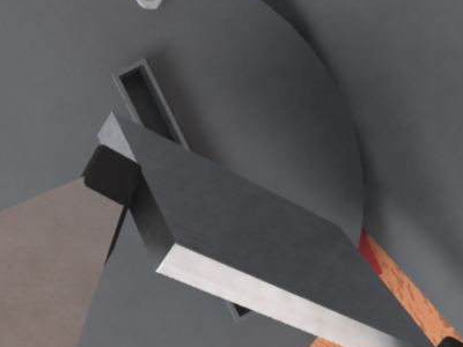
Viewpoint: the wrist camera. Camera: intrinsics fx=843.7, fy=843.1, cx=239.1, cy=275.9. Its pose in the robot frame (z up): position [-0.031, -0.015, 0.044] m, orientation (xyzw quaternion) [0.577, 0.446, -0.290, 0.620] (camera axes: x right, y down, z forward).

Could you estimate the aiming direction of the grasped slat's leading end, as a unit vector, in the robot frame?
[-0.45, -0.89, -0.02]

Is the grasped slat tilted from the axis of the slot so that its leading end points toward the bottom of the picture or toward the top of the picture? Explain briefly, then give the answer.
Leading end at (228, 183)
30 mm back along its center line: (281, 266)
If it were straight, that would be at (254, 194)
The difference has a component of 74.1 px toward the bottom of the picture
At about 6.0 px/mm, that's 74.1 / 6.0 = 12.4 mm
Its back end leans asin(12.4 / 30) = 24° that way, so its leading end points toward the top of the picture
=> up

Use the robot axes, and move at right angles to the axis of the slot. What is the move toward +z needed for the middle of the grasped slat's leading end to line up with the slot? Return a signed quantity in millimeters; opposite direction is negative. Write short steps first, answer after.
Move to the right ≈ -5.6 mm, along [0.44, 0.00, -0.90]
Move toward the bottom of the picture ≈ 3.1 mm, along [0.90, 0.00, 0.44]
z: -5.6 × -0.9 + 3.1 × 0.44 = 6.4 mm
=> 6.4

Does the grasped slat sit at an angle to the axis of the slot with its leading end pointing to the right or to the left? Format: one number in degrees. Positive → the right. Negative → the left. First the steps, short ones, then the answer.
Leading end at (228, 183)
30 mm back along its center line: (281, 266)
If it were straight, that would be at (254, 194)
The difference has a component of 31.1 px to the right
At about 5.93 px/mm, that's 31.1 / 5.93 = 5.2 mm
Its back end leans asin(5.2 / 30) = 10° that way, so its leading end points to the left
=> -10

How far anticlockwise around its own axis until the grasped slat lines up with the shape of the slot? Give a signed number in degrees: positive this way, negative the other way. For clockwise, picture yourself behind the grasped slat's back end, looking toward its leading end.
-35

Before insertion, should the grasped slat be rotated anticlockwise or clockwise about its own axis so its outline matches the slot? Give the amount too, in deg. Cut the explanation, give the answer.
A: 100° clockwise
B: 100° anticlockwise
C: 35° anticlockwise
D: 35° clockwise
D

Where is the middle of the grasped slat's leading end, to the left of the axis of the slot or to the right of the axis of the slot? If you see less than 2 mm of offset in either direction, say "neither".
right

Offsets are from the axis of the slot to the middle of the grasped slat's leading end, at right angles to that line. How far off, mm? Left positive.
-5.6 mm

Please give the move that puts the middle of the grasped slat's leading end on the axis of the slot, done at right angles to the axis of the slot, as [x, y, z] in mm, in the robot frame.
[0.3, 0.0, 6.4]

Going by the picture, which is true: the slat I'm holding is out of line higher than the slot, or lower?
higher

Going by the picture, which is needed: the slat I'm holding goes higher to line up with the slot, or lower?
lower

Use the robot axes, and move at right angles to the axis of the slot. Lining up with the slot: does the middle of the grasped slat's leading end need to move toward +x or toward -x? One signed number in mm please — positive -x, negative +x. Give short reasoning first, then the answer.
Move to the right ≈ -5.6 mm, along [0.44, 0.00, -0.90]
Move toward the bottom of the picture ≈ 3.1 mm, along [0.90, 0.00, 0.44]
x: -5.6 × 0.44 + 3.1 × 0.9 = 0.3 mm
=> -0.3

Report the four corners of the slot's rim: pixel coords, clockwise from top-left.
(118, 76), (143, 64), (262, 305), (239, 317)

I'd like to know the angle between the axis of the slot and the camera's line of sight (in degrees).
7

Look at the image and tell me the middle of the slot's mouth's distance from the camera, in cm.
18.0 cm

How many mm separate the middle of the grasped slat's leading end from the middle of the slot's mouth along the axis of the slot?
Hard to tell when looking along the axis: probably 6 to 25 mm. A look from the side would settle it.

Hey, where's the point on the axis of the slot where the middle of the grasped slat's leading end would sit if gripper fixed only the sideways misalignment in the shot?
(199, 199)

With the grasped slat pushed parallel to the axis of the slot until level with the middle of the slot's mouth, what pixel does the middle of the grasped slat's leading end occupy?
(219, 180)
